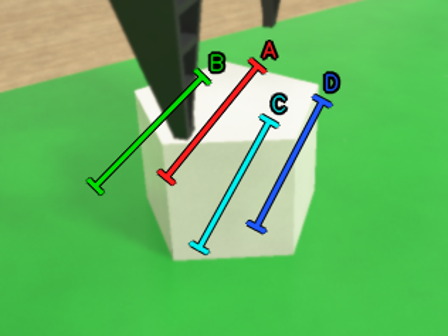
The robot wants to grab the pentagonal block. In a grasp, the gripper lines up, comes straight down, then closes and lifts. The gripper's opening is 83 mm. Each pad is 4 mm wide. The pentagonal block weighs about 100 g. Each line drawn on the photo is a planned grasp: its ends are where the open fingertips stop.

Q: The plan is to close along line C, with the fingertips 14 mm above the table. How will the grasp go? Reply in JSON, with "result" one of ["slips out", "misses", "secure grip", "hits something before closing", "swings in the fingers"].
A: {"result": "secure grip"}
